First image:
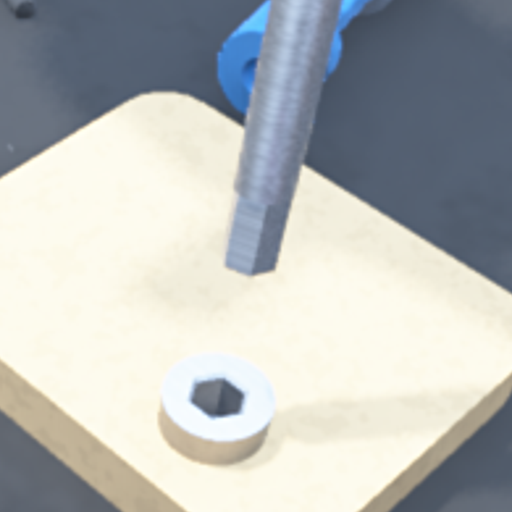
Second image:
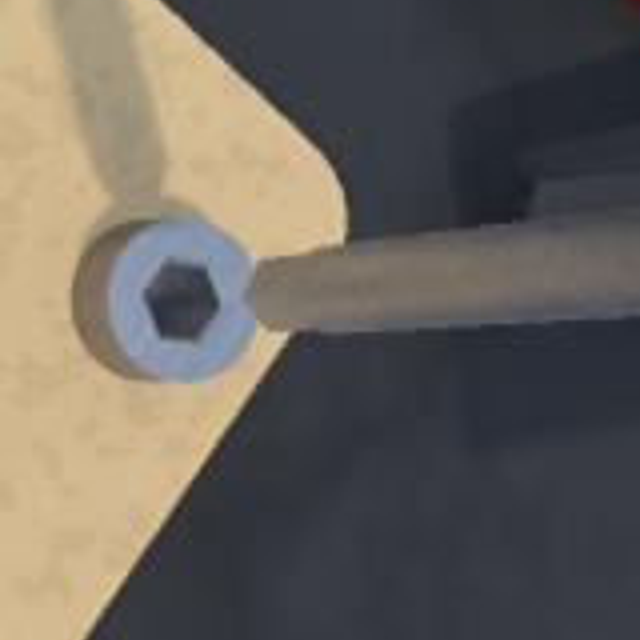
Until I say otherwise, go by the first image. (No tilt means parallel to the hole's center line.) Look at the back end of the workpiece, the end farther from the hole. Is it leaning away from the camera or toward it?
Away
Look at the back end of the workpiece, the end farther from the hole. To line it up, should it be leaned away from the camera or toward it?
Toward it
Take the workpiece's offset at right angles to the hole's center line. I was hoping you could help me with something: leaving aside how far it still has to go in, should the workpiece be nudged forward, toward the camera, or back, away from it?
forward
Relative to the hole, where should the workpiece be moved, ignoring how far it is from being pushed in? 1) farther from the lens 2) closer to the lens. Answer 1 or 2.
2
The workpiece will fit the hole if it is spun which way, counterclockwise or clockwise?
clockwise
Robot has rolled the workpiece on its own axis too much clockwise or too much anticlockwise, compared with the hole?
anticlockwise
